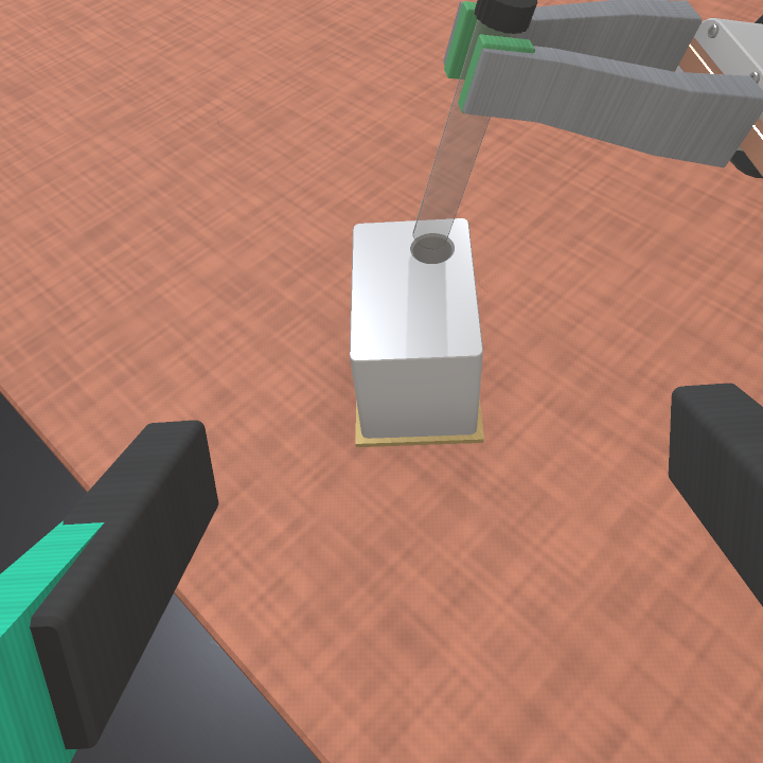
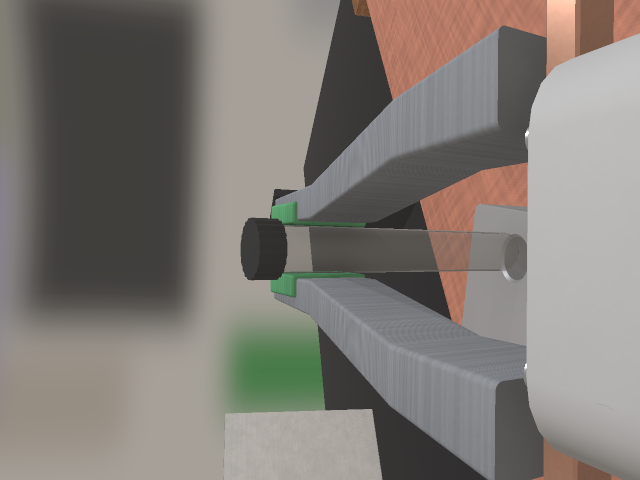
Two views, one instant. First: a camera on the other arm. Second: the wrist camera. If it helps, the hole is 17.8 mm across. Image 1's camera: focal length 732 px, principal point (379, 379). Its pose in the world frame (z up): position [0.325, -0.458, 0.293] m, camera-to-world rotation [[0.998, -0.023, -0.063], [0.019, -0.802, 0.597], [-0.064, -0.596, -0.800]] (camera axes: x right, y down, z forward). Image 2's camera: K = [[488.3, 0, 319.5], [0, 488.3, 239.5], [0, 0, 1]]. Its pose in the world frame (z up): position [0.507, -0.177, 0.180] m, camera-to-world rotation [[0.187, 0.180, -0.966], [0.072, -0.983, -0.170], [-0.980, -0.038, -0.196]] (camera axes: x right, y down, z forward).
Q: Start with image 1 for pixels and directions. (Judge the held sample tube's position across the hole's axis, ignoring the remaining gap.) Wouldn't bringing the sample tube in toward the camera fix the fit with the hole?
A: Yes
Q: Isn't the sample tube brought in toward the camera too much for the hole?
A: No
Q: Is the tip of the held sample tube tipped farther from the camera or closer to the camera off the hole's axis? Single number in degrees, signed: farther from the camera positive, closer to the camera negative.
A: -2
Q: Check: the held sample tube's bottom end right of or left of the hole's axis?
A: Left
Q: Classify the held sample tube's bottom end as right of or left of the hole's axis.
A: Left
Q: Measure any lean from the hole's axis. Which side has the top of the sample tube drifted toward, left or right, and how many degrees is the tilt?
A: Right, 15°
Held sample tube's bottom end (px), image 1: (429, 238)
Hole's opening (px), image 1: (432, 248)
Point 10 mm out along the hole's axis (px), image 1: (432, 231)
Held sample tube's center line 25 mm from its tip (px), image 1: (443, 194)
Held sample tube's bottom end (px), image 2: (504, 251)
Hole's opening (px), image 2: (514, 258)
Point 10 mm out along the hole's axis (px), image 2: (491, 257)
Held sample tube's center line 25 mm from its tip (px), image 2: (457, 251)
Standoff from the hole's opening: 3.8 mm
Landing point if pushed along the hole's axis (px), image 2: (512, 251)
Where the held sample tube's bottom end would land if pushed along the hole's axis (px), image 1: (429, 244)
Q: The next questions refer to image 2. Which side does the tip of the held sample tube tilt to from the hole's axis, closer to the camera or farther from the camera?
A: Farther
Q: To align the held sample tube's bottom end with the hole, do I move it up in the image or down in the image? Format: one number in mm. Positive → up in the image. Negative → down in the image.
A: -2.6
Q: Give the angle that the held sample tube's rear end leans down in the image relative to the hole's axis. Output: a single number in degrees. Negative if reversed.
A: 1
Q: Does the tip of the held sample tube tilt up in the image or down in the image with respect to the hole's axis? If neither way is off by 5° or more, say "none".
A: none
